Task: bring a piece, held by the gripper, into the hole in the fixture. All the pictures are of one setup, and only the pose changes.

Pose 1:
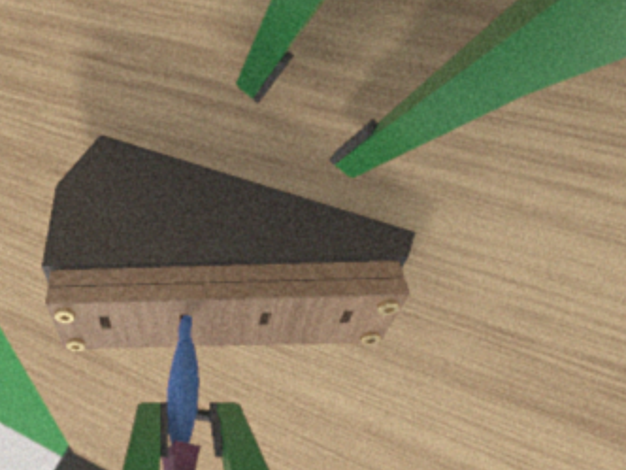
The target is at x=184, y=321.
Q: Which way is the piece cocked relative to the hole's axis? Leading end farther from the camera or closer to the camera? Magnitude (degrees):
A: Farther, 3 degrees
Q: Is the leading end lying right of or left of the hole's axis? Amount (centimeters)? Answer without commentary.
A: 0.0 cm
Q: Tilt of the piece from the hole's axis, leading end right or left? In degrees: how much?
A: Right, 3 degrees
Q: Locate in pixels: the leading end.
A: x=185, y=320
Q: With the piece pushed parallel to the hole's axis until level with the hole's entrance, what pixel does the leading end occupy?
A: x=185, y=317

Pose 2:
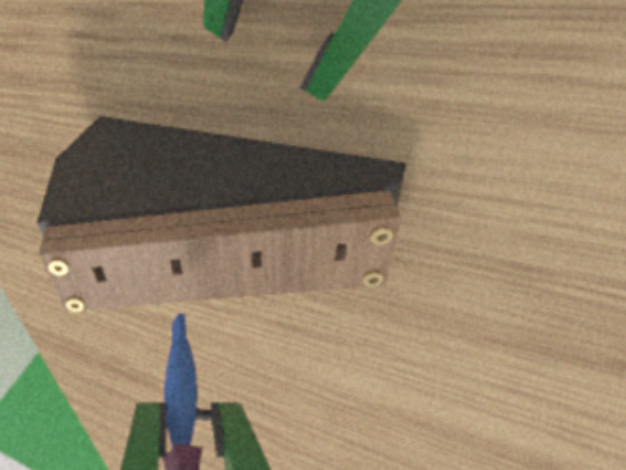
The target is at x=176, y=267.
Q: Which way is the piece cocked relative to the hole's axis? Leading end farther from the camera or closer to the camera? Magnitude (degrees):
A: Closer, 7 degrees
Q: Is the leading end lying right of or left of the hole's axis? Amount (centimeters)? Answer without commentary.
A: Right, 0.1 cm
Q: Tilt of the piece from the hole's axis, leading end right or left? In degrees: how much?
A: Left, 1 degree
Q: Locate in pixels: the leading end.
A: x=178, y=318
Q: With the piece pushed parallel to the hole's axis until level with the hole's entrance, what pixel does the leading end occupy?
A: x=178, y=283

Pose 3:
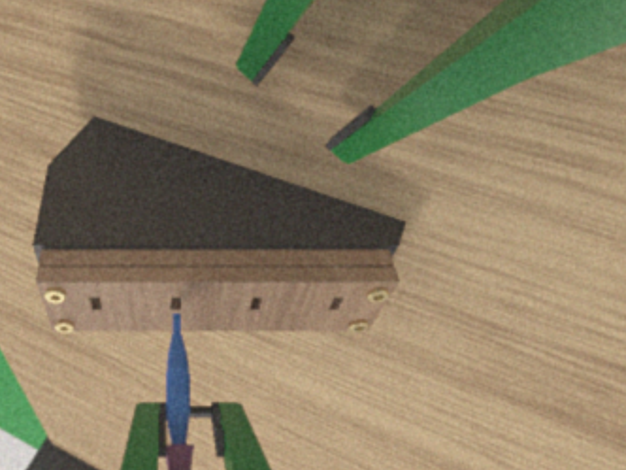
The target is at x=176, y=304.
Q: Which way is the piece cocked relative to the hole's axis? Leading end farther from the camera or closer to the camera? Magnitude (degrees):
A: 0 degrees
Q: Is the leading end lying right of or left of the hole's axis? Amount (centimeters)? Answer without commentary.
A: 0.0 cm
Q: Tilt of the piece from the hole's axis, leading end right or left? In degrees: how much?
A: 0 degrees
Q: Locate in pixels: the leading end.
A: x=176, y=318
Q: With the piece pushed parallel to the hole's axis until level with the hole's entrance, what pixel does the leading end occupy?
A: x=176, y=304

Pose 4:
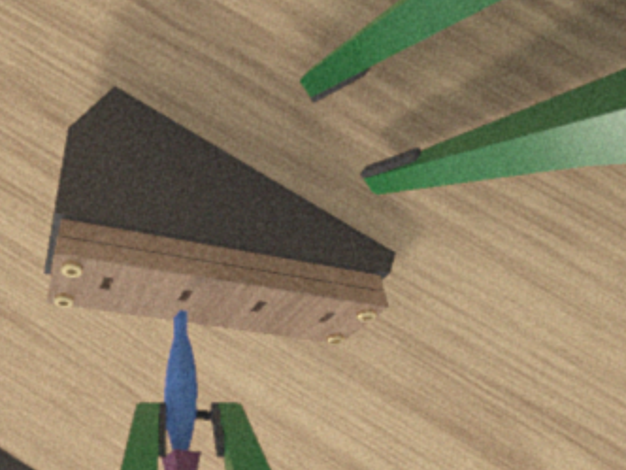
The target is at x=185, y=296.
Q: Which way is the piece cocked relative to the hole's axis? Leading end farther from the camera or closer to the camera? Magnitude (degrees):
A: Closer, 4 degrees
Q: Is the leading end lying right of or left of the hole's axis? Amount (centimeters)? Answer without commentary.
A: Left, 0.2 cm
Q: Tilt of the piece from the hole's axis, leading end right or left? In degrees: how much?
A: Right, 1 degree
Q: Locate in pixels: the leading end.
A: x=180, y=314
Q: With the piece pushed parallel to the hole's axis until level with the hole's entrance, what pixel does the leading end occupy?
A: x=179, y=291

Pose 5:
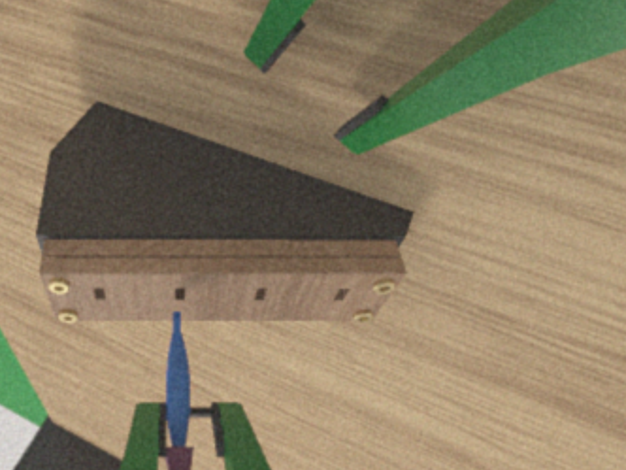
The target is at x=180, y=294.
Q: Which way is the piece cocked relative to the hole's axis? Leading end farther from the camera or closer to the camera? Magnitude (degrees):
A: 0 degrees
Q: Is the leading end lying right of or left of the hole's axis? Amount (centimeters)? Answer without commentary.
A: Left, 0.2 cm
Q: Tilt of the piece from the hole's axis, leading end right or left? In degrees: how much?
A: 0 degrees
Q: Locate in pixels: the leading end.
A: x=176, y=316
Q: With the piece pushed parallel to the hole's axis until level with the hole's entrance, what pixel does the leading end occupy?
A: x=176, y=296

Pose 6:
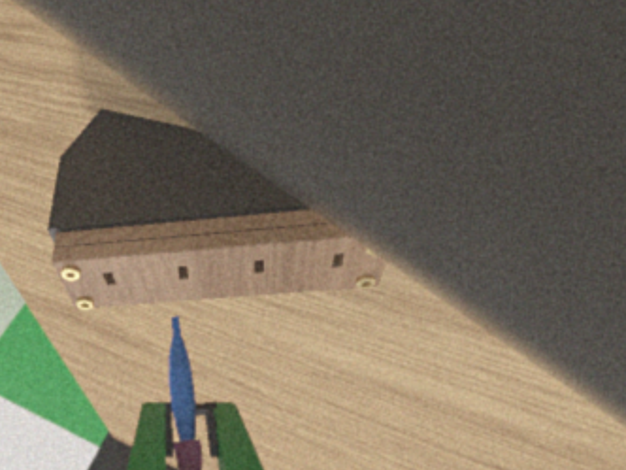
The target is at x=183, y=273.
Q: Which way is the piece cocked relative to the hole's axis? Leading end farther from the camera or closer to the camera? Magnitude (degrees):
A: Farther, 5 degrees
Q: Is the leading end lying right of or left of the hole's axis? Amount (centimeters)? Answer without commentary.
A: Left, 0.3 cm
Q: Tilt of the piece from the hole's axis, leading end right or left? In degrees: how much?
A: Left, 4 degrees
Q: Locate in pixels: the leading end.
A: x=175, y=322
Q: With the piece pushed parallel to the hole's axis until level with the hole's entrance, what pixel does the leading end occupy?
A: x=174, y=272

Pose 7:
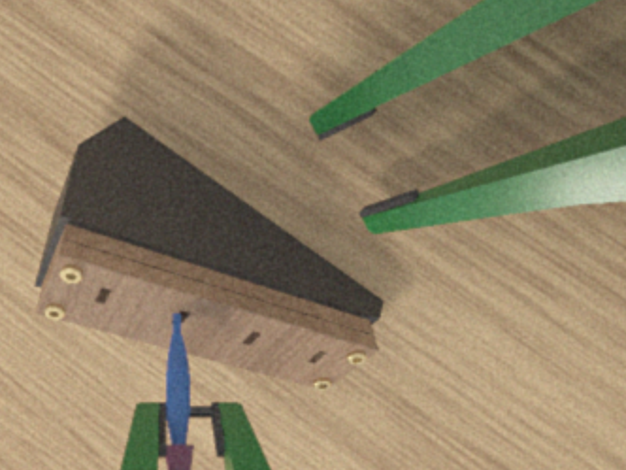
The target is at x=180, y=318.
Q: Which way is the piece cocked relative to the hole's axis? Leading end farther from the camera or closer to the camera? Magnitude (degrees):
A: Closer, 6 degrees
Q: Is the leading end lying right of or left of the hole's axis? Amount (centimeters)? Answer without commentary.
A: Left, 0.1 cm
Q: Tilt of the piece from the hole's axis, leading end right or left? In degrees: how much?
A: Left, 2 degrees
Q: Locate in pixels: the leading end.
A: x=176, y=318
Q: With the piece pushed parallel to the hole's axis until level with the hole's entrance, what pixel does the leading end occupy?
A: x=176, y=317

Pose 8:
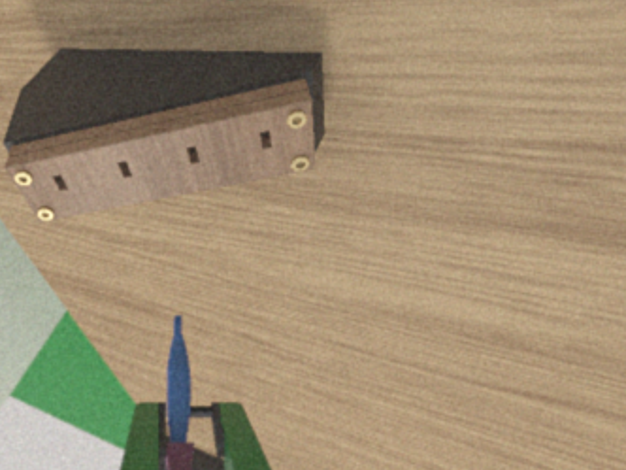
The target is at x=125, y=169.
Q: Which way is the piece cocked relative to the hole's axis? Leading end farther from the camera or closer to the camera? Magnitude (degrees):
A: 0 degrees
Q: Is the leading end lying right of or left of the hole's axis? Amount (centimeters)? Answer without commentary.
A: Right, 2.0 cm
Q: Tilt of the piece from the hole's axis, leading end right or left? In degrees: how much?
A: 0 degrees
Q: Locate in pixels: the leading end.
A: x=177, y=320
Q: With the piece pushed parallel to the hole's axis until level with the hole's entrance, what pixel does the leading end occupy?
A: x=176, y=196
